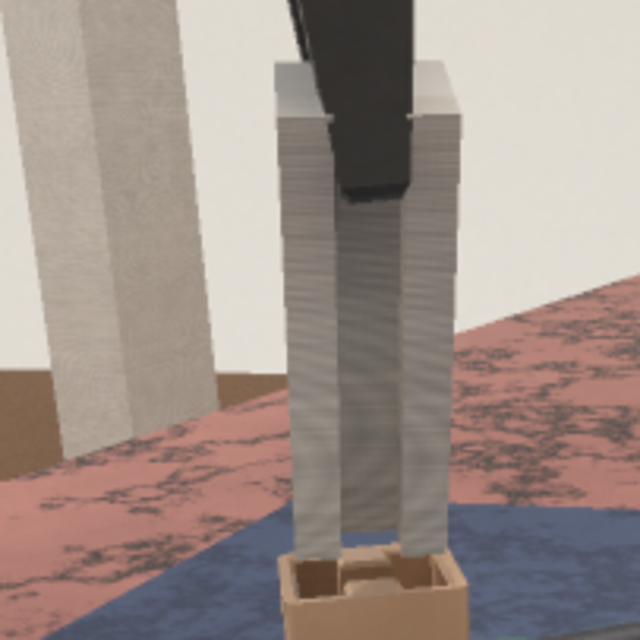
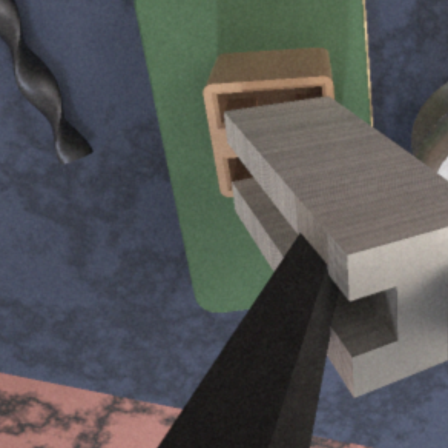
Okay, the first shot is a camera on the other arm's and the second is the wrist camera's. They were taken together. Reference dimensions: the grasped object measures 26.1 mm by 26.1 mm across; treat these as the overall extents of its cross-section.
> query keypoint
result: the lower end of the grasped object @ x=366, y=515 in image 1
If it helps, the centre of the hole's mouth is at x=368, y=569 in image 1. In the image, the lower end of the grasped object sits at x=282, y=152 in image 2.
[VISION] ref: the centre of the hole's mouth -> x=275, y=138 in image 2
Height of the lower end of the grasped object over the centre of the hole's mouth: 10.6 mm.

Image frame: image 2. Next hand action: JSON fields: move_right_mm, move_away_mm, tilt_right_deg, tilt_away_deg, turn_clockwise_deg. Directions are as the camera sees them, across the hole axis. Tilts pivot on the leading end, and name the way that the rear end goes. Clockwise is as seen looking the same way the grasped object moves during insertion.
{"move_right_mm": -2.0, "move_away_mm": 0.6, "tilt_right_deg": -19, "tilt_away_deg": 5, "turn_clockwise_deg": -2}

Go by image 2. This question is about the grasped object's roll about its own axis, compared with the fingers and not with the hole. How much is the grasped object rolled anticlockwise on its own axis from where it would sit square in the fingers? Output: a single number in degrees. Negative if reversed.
1
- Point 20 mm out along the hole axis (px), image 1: x=360, y=462
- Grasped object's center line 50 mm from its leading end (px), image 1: x=364, y=249
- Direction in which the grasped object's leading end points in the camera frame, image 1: [-0.01, 0.79, 0.61]
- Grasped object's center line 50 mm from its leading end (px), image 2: x=363, y=238
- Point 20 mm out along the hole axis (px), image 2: x=272, y=170
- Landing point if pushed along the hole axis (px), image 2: x=283, y=136
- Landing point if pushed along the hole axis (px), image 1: x=370, y=572

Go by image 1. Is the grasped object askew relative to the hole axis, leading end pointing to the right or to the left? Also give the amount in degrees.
Left, 3°
